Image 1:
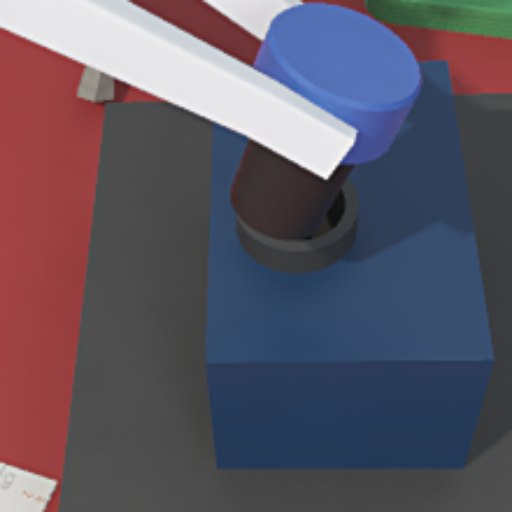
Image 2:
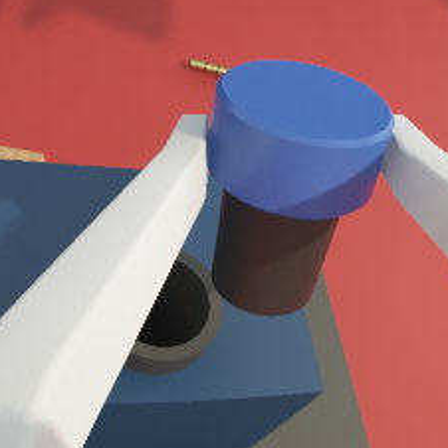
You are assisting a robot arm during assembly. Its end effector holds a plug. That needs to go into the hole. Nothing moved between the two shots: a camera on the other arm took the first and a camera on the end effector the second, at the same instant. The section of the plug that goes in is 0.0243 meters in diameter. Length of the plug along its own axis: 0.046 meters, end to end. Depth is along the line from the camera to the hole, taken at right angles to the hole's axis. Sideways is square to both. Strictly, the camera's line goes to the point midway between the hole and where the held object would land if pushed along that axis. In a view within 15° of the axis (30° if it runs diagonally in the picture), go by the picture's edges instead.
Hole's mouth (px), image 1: (296, 203)
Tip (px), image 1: (275, 204)
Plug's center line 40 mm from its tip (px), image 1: (337, 73)
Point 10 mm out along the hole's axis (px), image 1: (297, 177)
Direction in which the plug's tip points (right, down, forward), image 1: [-0.28, 0.64, 0.71]
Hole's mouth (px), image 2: (159, 299)
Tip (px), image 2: (262, 280)
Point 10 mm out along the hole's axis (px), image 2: (169, 279)
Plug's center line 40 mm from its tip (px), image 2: (301, 122)
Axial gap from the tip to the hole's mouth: 20.1 mm
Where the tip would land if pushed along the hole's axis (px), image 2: (233, 319)
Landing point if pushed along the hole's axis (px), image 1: (276, 257)

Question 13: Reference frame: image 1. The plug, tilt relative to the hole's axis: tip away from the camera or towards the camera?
Towards

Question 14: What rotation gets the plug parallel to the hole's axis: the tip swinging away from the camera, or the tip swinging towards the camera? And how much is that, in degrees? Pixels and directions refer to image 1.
Away, 5.8°

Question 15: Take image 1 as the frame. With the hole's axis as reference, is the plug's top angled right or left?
Right

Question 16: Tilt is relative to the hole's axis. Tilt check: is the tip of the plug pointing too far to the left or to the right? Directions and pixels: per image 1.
left

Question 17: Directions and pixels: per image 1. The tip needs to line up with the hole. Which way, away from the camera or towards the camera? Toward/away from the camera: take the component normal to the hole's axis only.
Away

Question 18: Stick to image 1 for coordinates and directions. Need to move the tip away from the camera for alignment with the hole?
Yes

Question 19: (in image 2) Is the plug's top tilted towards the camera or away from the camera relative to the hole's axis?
Away
